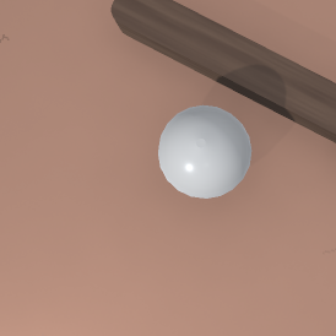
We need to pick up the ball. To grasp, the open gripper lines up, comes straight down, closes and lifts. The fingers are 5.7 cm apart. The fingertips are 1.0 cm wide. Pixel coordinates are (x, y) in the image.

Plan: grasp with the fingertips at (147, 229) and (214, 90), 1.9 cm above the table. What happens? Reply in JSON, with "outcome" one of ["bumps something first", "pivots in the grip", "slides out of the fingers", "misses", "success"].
{"outcome": "success"}
